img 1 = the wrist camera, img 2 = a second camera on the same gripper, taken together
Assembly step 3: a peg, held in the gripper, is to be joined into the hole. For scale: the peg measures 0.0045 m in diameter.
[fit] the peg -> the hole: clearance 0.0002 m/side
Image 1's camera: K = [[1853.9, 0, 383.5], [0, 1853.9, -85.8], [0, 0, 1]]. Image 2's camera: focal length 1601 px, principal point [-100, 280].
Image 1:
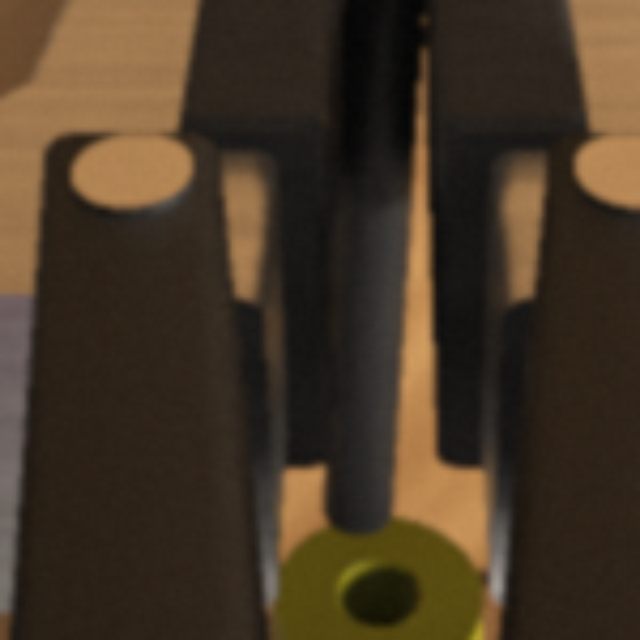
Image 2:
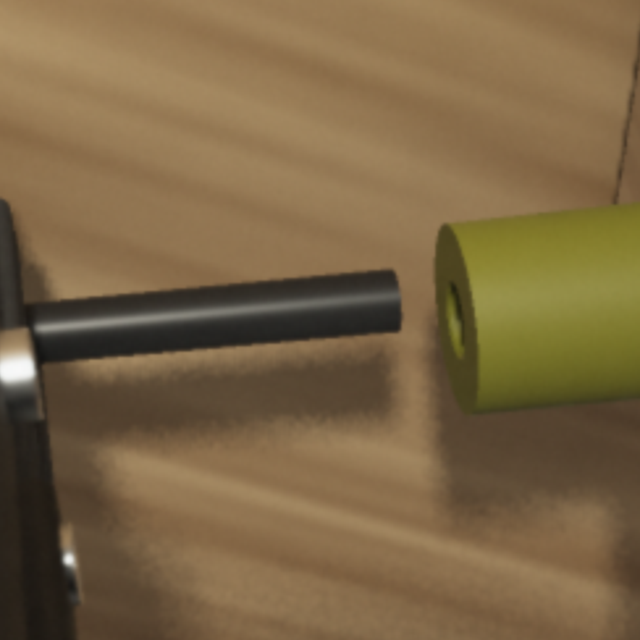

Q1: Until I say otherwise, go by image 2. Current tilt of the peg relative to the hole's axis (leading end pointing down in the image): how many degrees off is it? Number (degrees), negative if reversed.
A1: 1

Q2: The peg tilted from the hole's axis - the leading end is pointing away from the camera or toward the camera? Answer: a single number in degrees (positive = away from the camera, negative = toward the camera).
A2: 1

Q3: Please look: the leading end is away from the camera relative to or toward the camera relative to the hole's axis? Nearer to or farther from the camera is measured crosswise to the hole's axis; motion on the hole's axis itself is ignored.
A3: Away

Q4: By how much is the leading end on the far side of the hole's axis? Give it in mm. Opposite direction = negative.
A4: 4
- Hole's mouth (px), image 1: [379, 593]
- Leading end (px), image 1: [357, 508]
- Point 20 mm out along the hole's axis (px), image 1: [388, 339]
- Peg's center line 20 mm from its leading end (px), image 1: [371, 252]
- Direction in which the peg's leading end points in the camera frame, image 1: [-0.05, 0.89, 0.46]
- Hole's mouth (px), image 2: [455, 319]
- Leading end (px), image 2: [395, 300]
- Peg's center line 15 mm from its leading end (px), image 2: [177, 320]
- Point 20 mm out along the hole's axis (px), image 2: [154, 350]
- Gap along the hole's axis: 3 mm
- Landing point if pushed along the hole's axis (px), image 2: [442, 295]
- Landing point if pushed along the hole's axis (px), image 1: [356, 545]
